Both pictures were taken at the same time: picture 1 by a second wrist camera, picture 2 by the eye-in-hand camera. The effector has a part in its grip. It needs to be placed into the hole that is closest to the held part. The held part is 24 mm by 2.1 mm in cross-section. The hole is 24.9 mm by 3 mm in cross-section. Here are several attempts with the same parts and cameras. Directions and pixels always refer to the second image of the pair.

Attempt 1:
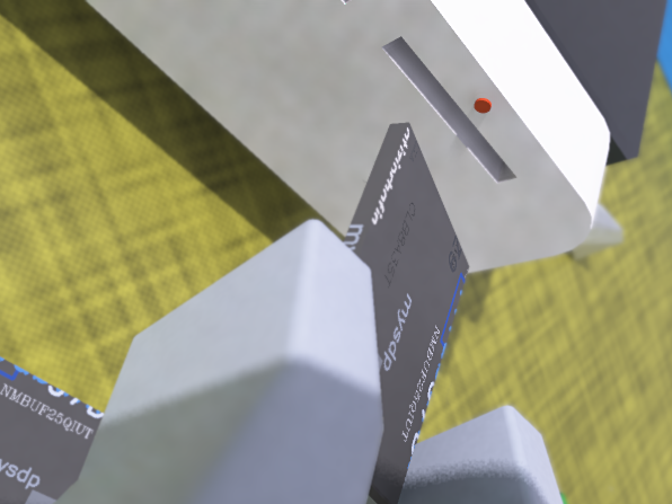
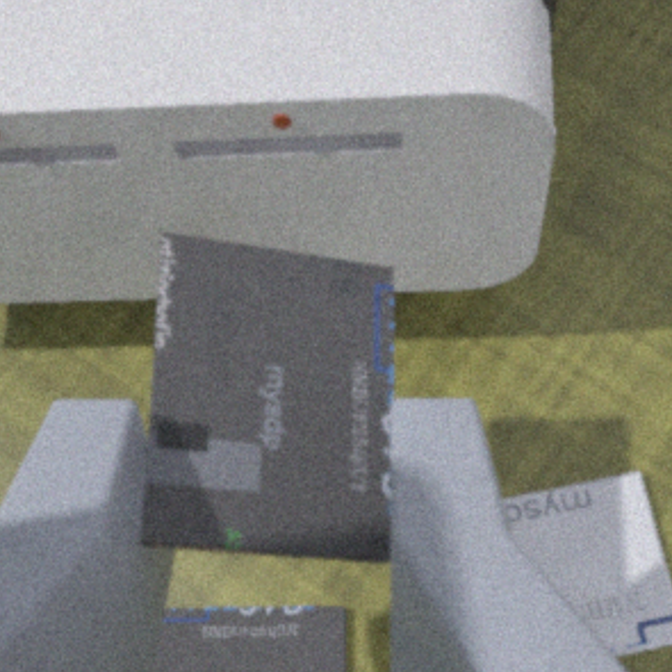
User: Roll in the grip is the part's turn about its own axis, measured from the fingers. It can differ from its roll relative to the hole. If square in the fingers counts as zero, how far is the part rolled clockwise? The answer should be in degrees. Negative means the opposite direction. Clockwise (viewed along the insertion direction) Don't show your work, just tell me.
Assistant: 17
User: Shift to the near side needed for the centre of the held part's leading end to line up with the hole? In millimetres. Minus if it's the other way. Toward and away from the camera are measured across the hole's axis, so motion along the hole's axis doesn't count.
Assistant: -1.8
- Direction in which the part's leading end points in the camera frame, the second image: [0.01, -0.97, 0.25]

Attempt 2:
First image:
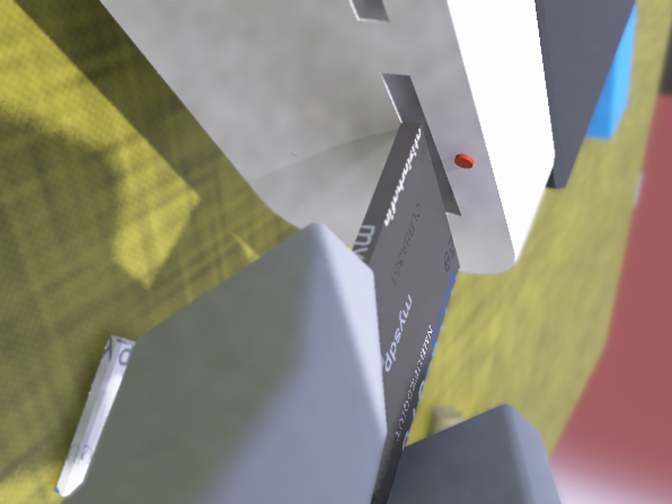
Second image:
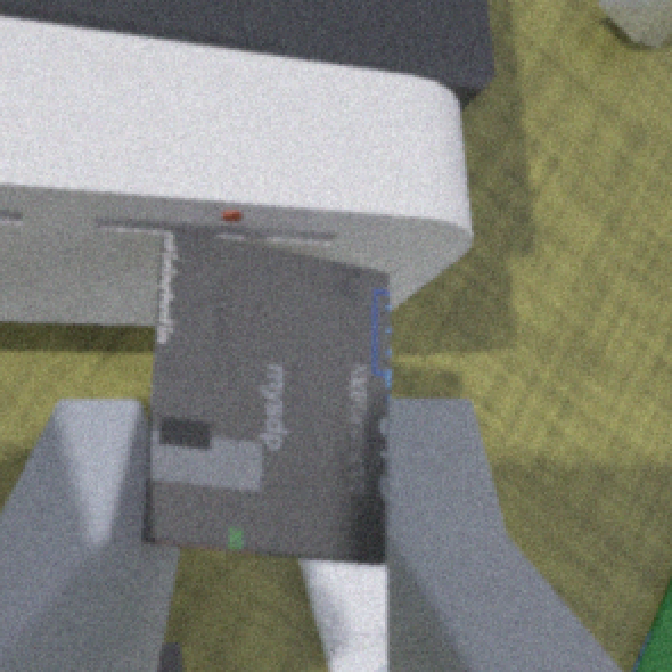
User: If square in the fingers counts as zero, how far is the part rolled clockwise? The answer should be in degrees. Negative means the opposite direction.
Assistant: 23
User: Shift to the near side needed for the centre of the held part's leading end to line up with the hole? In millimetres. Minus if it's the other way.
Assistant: 1.5
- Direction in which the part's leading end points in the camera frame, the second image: [0.00, -0.97, 0.25]
